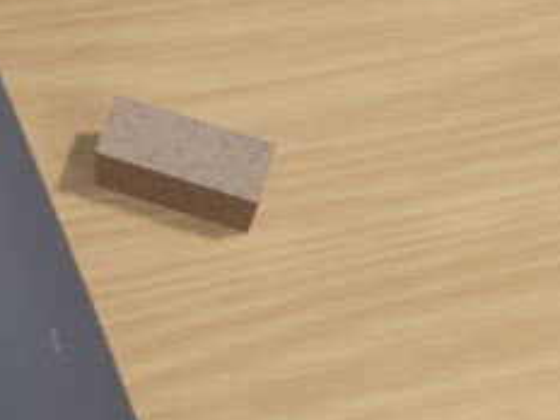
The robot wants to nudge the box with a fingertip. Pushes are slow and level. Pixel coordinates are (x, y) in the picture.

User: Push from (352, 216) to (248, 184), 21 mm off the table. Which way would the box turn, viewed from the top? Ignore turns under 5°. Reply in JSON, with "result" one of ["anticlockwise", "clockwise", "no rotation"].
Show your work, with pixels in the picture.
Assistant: In the picture, it goes mostly left.
The center of mass is at (183, 165).
The push's line passes through the center of mass.
Pushing left, through the center of mass, slides it with almost no turn.
Answer: {"result": "no rotation"}
